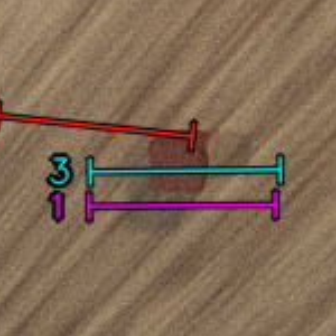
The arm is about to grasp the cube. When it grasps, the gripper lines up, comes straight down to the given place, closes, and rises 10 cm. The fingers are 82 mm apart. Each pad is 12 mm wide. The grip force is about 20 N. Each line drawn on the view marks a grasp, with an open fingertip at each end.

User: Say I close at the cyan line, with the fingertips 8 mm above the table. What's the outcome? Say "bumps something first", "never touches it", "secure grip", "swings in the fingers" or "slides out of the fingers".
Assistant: secure grip
